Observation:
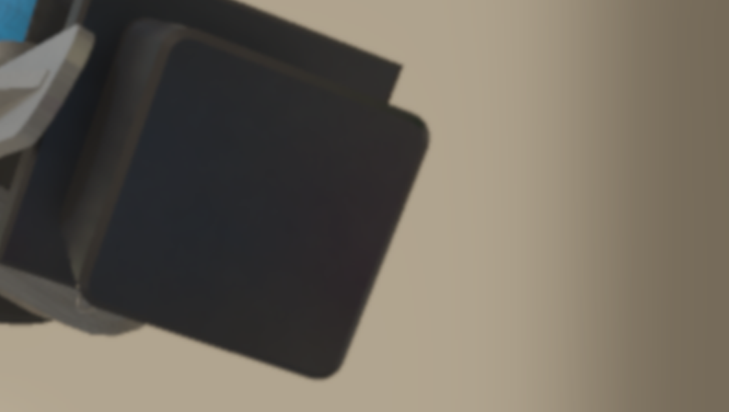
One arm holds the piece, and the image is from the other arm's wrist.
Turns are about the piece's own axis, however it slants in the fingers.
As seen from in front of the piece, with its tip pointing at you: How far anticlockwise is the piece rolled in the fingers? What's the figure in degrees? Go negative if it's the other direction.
12

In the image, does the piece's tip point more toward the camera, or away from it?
Toward

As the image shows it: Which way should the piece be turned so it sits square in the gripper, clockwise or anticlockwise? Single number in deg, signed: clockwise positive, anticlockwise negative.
12

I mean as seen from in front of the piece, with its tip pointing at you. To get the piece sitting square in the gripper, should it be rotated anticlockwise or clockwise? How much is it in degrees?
12 deg clockwise
